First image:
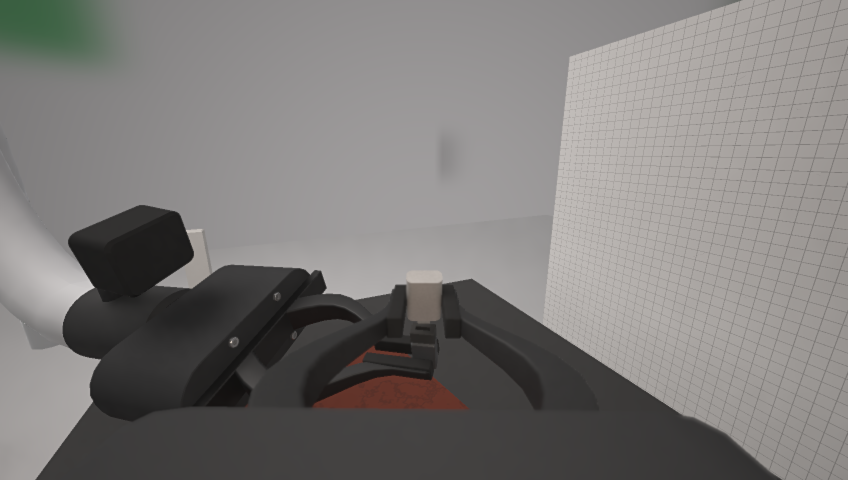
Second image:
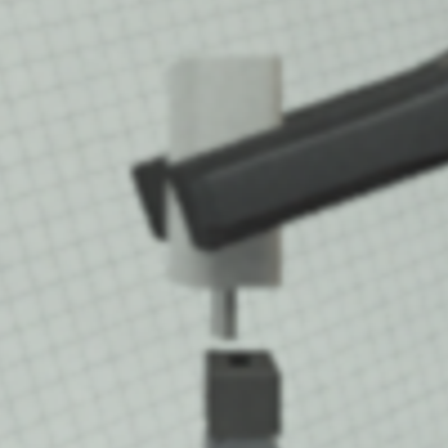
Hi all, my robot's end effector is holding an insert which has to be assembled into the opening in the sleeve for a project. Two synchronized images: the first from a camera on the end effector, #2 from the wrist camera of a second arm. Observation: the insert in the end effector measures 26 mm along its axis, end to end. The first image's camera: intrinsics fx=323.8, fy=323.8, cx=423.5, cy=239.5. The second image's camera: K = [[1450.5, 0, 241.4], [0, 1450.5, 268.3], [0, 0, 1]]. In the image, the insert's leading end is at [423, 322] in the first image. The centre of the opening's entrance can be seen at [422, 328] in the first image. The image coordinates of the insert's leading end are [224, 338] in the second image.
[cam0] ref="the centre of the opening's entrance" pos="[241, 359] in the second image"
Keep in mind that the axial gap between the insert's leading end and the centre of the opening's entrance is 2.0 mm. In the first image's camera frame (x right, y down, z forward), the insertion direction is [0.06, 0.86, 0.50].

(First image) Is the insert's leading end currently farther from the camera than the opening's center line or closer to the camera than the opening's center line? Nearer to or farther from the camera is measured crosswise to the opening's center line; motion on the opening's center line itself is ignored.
Farther
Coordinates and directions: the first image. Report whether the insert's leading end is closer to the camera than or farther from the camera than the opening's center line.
Farther
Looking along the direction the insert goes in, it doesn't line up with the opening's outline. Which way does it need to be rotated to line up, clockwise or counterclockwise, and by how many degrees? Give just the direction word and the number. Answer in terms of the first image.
clockwise 11
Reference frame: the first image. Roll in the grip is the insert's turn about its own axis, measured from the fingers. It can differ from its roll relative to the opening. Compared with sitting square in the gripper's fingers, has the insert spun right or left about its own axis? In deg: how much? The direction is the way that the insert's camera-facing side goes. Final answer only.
1° right
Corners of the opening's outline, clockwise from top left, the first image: [416, 325], [430, 327], [429, 330], [415, 329]
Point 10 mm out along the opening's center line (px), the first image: [421, 311]
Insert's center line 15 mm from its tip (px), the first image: [424, 296]
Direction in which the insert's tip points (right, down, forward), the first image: [-0.01, 0.86, 0.51]
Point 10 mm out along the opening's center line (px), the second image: [240, 253]
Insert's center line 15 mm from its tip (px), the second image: [223, 177]
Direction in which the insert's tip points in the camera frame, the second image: [0.01, 1.00, 0.07]
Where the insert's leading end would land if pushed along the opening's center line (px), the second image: [224, 359]
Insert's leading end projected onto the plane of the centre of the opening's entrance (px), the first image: [424, 325]
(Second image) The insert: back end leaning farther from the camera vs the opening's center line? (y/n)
Yes
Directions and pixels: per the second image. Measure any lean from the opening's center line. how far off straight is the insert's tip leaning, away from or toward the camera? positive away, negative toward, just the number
-4°
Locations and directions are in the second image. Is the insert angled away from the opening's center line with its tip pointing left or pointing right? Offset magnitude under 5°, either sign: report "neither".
neither
